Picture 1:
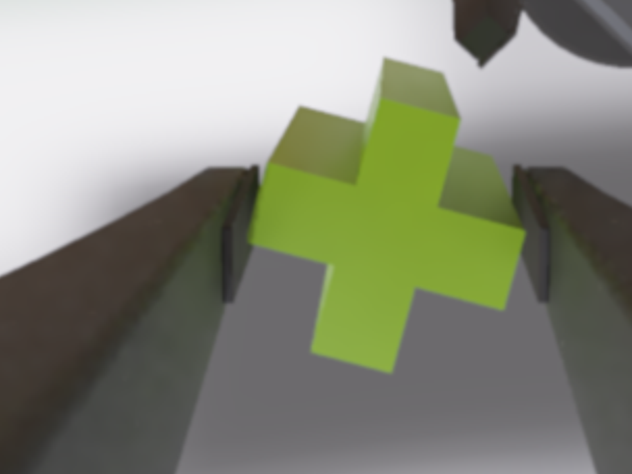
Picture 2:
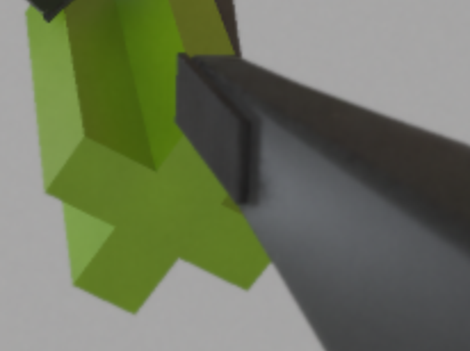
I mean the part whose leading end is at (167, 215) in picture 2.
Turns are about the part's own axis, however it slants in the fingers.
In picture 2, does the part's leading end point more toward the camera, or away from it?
Toward
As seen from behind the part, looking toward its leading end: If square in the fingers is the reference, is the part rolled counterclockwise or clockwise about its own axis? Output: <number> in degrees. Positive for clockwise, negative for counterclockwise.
15
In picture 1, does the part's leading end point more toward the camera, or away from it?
Away
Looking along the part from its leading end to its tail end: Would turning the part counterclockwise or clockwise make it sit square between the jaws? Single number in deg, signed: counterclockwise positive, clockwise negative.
-15
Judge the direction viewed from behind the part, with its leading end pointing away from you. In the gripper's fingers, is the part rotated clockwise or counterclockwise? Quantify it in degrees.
Clockwise, 15 deg
